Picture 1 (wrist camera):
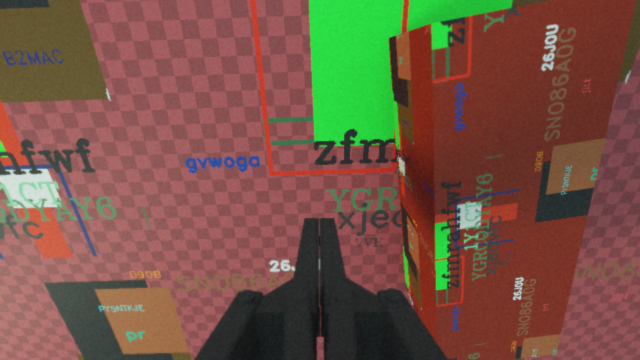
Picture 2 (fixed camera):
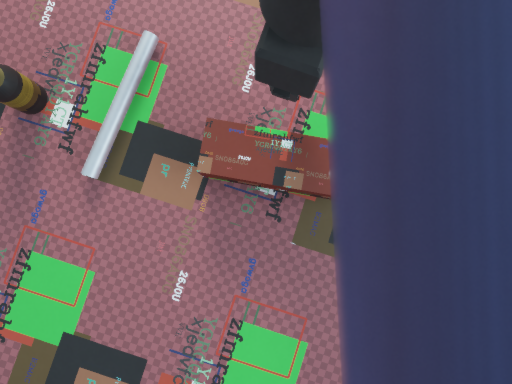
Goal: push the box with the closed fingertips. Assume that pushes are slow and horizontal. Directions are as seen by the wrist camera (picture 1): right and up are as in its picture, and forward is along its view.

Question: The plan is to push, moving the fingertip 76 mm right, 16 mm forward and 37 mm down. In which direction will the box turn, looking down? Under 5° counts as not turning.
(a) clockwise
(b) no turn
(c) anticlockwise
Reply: c

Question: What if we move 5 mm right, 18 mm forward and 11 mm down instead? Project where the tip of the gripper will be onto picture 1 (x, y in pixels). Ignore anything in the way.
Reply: (329, 253)

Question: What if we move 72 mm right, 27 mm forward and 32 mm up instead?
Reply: (447, 172)

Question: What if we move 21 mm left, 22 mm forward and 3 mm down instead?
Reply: (281, 235)

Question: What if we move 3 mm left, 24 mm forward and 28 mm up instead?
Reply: (314, 179)

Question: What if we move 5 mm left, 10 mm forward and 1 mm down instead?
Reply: (310, 236)

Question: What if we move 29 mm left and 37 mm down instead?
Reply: (256, 317)
